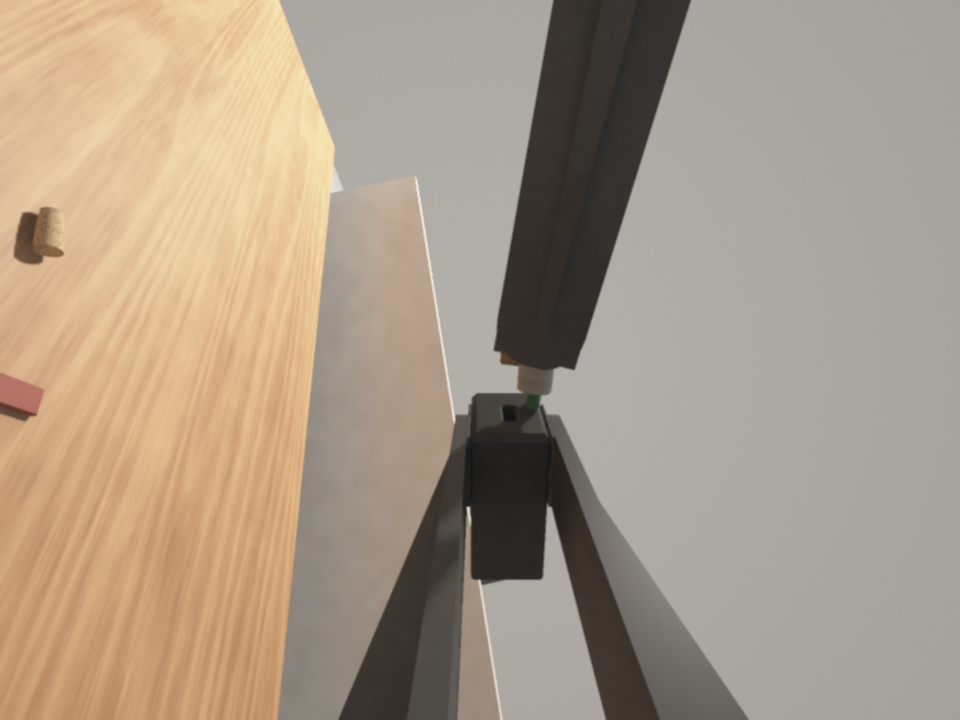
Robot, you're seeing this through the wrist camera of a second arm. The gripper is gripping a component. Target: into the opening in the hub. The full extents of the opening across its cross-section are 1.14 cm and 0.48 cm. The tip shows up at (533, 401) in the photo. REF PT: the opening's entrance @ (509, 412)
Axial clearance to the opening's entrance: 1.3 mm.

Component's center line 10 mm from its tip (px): (536, 374)
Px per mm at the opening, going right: 3.2
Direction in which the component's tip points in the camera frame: [-0.02, 0.88, 0.47]
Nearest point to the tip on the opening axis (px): (510, 409)
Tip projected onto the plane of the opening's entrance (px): (533, 404)
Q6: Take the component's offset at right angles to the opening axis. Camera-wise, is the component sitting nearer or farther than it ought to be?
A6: farther
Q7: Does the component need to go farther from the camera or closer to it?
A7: Closer to the camera, by 7 mm.
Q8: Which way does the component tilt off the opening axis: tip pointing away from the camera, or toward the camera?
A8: Away
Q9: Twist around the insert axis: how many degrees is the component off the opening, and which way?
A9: 14°, clockwise
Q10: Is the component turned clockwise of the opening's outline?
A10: Yes.
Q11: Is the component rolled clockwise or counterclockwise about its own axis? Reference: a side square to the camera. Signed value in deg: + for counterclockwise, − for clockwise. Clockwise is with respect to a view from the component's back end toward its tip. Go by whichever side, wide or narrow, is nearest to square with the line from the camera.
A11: -5
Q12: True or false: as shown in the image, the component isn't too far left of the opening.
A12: True
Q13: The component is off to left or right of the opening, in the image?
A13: Right
